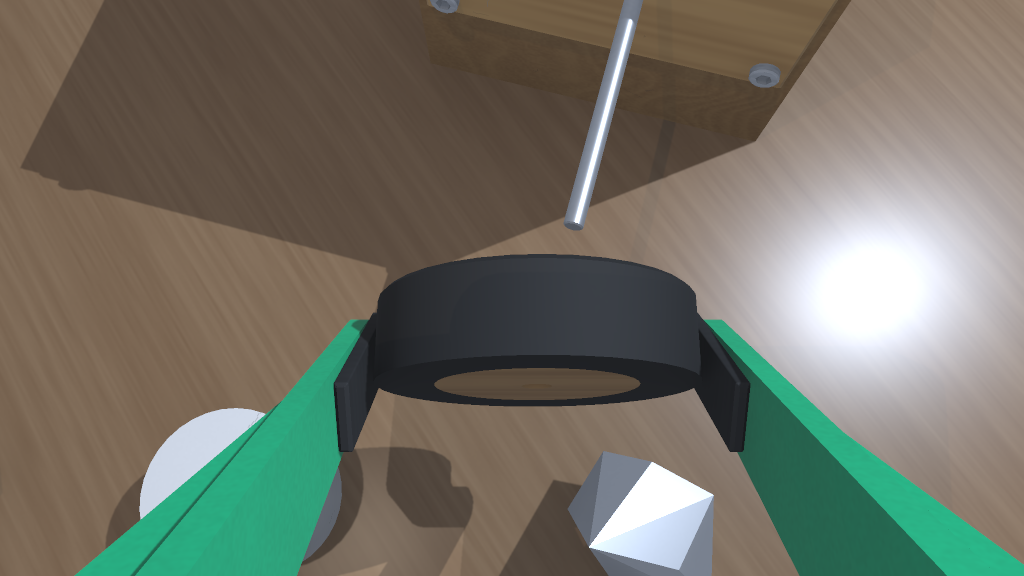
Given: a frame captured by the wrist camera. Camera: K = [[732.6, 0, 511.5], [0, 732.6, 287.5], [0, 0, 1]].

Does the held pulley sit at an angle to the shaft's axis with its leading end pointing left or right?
Left

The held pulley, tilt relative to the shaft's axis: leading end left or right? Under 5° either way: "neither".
Left

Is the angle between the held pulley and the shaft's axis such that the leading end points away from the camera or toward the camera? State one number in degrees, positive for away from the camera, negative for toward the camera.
1
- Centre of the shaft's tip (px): (572, 226)
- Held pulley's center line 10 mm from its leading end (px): (536, 366)
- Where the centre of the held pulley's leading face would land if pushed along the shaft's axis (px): (556, 228)

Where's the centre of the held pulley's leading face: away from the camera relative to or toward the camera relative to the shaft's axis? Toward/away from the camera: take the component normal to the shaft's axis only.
Away

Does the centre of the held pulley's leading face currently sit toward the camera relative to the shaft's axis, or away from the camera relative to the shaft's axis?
Away
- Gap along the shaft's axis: 12.9 mm
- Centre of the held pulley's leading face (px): (536, 303)
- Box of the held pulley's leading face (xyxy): [378, 252, 694, 336]
